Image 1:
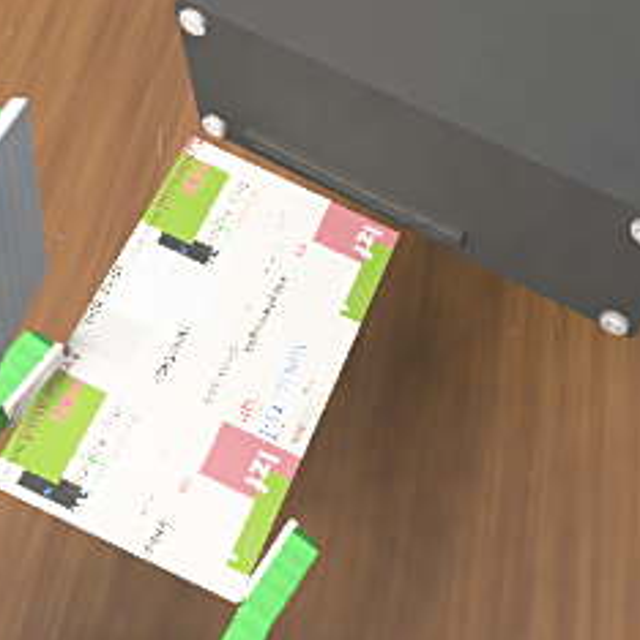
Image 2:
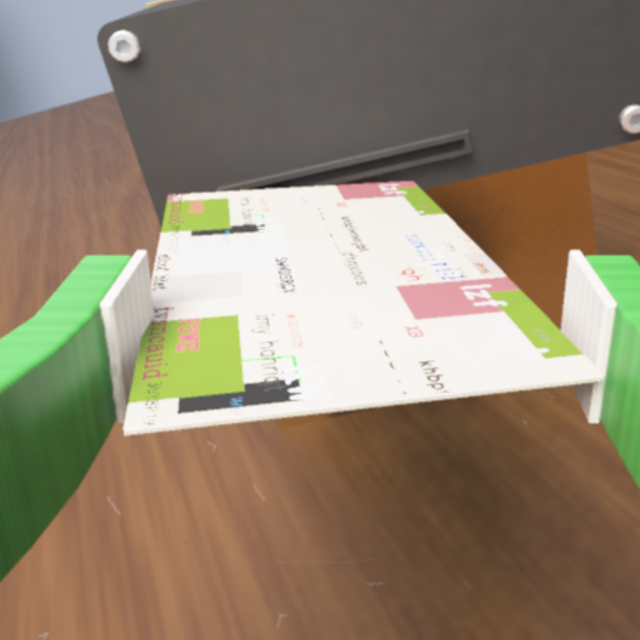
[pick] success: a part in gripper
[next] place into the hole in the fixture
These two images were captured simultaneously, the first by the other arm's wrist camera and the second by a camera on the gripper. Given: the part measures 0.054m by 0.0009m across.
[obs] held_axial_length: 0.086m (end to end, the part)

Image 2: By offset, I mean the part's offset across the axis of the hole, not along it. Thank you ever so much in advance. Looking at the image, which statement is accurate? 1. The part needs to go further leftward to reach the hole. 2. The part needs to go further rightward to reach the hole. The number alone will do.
2

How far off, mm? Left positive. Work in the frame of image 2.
11.5 mm

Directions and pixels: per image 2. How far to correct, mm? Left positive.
-11.5 mm

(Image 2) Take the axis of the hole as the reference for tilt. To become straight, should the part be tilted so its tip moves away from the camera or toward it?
It should be tilted so its tip moves toward the camera.

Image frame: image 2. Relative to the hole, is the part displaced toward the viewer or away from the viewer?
Away from the viewer

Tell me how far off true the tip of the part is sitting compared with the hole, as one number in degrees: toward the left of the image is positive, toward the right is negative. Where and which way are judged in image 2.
8°

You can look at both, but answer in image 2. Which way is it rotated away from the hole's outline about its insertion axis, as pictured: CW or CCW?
CW

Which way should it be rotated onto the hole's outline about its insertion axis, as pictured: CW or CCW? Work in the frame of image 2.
CCW
